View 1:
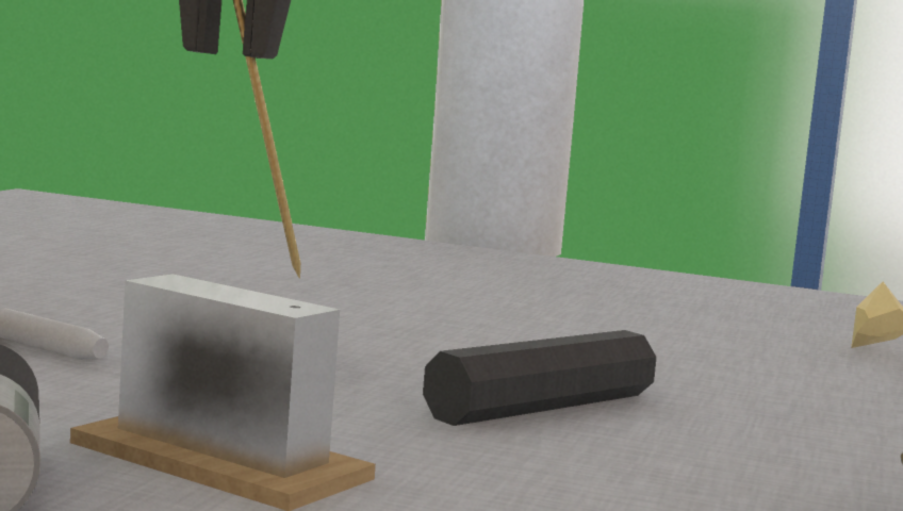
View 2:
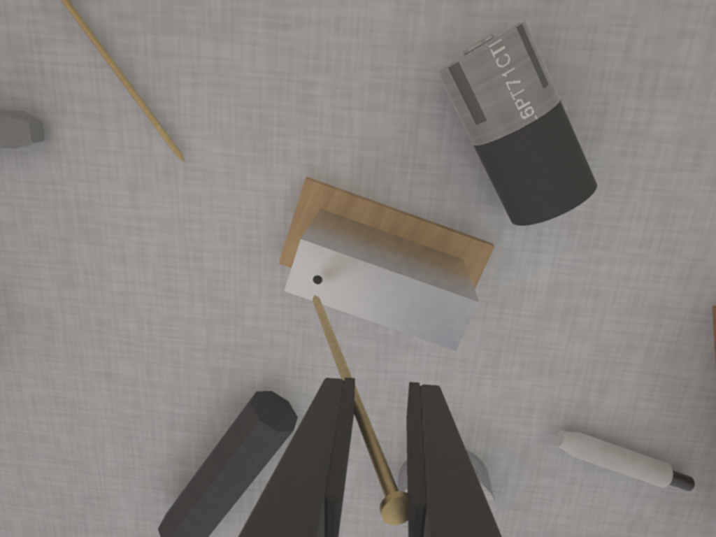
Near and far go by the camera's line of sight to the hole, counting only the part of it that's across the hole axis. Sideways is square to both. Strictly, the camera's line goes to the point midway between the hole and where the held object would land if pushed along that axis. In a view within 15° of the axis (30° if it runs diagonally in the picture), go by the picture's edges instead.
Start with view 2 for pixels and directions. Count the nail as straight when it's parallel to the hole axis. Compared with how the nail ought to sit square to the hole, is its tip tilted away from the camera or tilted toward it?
Away from the camera
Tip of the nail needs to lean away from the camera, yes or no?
No
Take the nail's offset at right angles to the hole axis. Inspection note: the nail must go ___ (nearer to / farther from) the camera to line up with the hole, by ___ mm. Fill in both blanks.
Nearer to, 1.9 mm
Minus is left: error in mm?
0.8 mm
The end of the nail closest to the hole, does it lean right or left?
It leans left.
